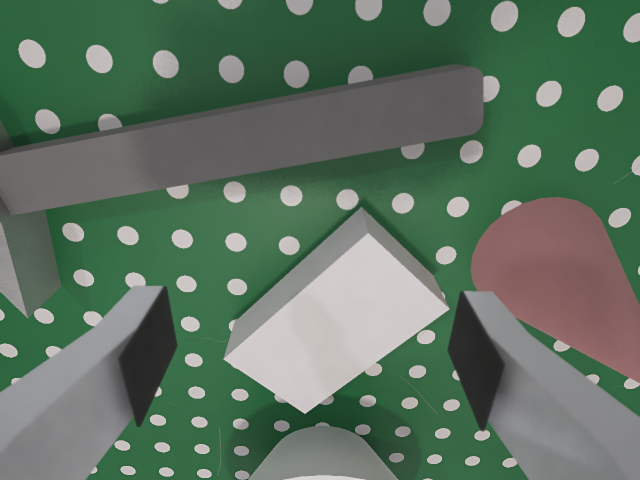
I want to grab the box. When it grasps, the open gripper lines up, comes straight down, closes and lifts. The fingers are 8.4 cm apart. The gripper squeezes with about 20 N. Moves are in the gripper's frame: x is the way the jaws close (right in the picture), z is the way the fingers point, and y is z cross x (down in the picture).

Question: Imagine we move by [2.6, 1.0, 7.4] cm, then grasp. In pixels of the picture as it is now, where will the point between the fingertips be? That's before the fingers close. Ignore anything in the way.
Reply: [368, 239]

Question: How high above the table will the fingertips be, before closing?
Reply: 2.9 cm

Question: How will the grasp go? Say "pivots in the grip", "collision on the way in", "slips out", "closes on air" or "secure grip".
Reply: slips out

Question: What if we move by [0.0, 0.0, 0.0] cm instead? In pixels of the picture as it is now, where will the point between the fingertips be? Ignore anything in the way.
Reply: [313, 318]

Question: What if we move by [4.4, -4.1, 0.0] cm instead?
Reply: [487, 193]

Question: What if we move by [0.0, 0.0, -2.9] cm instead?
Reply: [312, 396]

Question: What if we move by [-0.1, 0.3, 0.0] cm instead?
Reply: [309, 327]

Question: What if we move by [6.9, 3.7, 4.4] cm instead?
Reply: [468, 328]

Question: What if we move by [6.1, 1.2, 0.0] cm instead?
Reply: [506, 354]

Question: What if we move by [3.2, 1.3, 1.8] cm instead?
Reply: [405, 318]

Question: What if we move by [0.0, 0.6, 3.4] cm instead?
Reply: [314, 277]
